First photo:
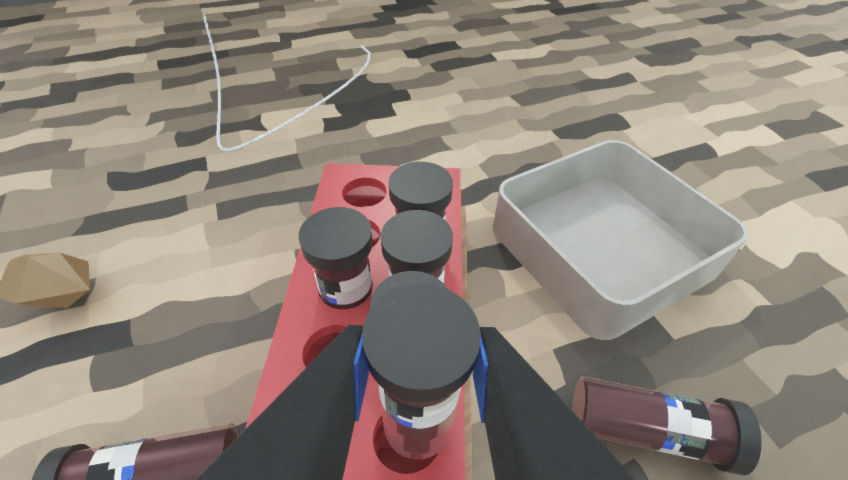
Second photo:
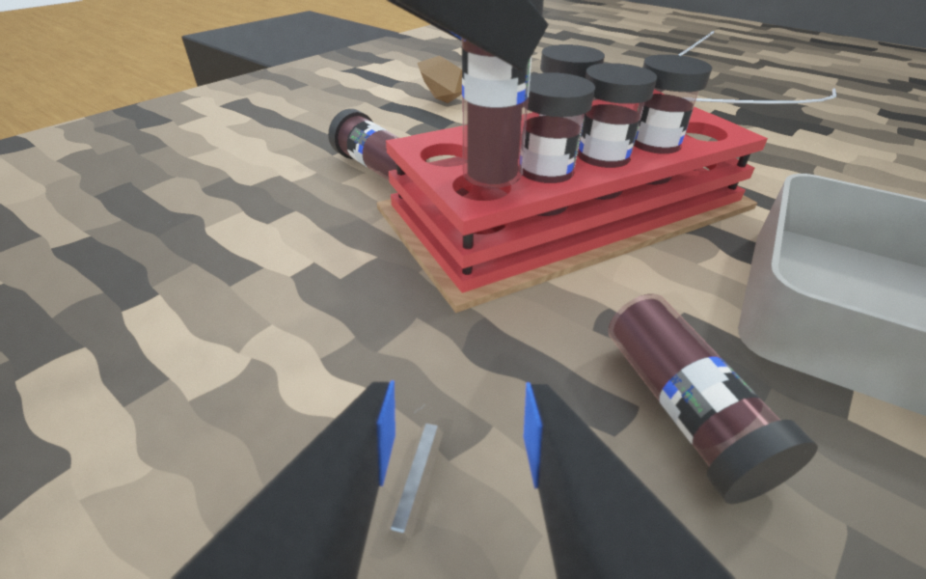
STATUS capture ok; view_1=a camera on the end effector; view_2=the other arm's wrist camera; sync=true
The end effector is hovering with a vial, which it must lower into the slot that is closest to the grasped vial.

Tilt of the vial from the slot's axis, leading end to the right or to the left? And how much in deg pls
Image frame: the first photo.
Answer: Left, 1°
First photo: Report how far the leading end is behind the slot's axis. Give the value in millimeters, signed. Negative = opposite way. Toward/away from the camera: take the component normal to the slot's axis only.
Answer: 2
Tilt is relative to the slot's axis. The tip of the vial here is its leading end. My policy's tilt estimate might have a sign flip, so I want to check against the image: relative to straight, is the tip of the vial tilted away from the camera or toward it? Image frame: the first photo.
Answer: The tip is tilted away from the camera.
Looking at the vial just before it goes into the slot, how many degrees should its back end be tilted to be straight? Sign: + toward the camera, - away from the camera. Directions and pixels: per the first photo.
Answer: -2°
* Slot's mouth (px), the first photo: [407, 436]
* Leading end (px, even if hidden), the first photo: [417, 423]
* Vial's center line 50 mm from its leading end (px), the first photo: [420, 369]
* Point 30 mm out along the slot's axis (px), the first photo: [405, 406]
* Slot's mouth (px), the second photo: [481, 185]
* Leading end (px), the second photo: [492, 174]
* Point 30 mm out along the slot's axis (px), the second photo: [485, 123]
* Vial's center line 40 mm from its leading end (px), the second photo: [495, 85]
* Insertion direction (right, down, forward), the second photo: [-0.02, 0.76, 0.65]
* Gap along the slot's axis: 7 mm
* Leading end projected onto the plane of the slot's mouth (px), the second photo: [491, 188]
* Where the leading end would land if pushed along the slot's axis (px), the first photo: [417, 430]
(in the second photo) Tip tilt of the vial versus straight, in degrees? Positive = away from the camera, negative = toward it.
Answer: +2°
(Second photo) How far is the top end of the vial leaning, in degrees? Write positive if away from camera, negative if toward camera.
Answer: -2°
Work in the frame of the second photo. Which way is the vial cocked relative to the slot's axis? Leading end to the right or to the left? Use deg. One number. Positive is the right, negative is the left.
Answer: 1
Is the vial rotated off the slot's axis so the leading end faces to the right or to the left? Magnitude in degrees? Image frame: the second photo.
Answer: Right, 1°
